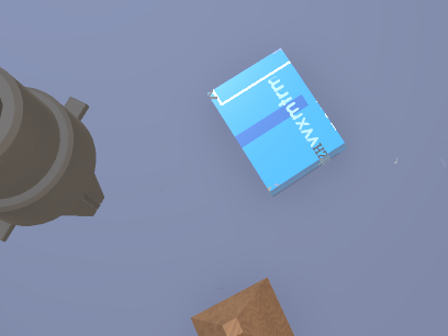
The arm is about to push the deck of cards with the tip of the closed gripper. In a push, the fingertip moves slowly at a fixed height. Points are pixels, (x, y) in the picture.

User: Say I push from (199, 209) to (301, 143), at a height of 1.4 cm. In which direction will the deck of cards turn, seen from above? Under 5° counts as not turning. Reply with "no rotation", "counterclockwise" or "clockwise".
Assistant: counterclockwise
